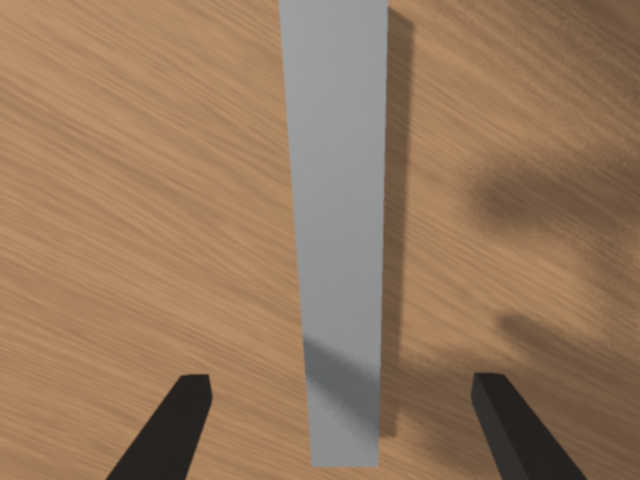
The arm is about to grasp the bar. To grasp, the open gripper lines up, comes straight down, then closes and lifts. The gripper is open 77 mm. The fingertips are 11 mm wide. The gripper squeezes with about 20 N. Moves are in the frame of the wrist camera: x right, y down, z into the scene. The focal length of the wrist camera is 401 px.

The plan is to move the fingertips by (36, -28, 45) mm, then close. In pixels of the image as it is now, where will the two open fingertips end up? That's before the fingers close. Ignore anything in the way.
(327, 276) and (518, 273)

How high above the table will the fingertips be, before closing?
12 mm

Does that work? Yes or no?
No

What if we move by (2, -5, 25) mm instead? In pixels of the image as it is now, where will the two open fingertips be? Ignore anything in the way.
(234, 346) and (449, 344)

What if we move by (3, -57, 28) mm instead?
(239, 203) and (450, 198)
